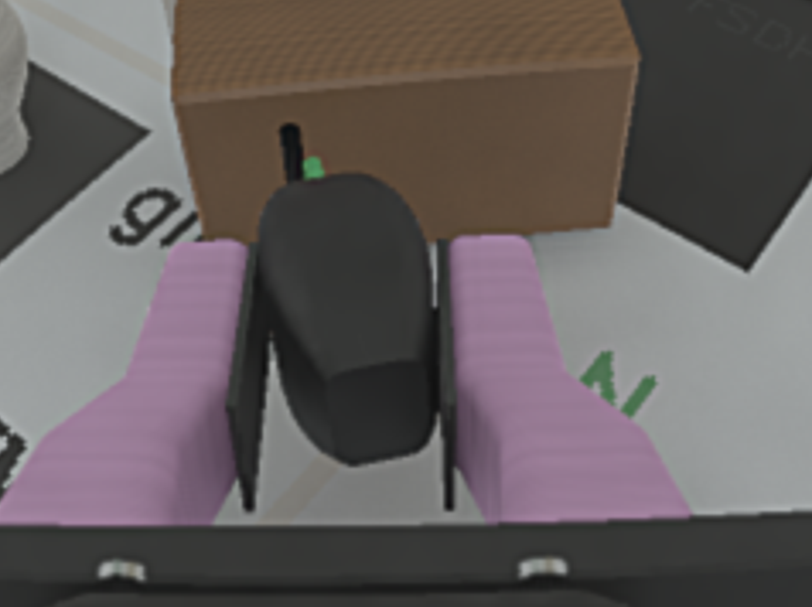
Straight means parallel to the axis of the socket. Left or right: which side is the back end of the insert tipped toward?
Right

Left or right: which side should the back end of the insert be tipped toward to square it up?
Left

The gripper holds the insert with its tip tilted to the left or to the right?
The tip is tilted to the left.

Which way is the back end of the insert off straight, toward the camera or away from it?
Toward the camera, by 15°.

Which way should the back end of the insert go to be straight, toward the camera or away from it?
Away from the camera, by 15°.

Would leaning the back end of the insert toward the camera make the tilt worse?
Yes

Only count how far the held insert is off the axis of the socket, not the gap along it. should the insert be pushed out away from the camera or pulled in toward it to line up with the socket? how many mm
pushed out away from the camera, 3.4 mm

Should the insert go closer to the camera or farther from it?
Farther

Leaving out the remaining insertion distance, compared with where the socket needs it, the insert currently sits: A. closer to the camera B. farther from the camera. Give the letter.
A

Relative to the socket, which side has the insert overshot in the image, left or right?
Right

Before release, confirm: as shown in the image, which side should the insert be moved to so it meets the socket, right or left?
Left

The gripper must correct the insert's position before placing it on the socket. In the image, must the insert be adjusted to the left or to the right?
To the left
